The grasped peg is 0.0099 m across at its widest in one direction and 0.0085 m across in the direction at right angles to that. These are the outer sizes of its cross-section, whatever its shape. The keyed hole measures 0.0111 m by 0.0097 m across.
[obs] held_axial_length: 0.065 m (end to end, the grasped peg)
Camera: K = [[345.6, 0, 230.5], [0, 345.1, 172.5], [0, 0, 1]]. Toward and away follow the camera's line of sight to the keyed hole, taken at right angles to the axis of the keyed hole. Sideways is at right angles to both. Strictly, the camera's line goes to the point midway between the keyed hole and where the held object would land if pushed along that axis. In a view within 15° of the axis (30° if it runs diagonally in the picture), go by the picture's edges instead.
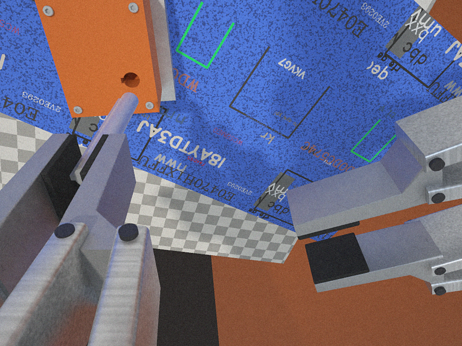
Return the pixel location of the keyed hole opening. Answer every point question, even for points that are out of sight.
[131, 80]
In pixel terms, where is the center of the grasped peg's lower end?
[130, 100]
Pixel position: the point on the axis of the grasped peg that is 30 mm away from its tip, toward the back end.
[113, 129]
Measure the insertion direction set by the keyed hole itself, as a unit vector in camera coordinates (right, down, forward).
[-0.12, -0.58, 0.80]
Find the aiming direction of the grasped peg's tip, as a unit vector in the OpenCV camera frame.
[0.00, -0.59, 0.81]
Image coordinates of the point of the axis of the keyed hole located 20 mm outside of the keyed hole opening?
[127, 93]
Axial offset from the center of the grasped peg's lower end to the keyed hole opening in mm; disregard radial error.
43.7 mm
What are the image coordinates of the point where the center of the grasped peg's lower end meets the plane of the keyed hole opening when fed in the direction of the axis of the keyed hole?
[138, 70]
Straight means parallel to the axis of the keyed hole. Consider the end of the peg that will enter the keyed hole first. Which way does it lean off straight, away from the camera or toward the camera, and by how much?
Toward the camera, 3°
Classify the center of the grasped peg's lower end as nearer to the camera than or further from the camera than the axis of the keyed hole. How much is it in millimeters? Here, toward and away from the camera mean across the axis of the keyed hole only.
nearer, 7.6 mm
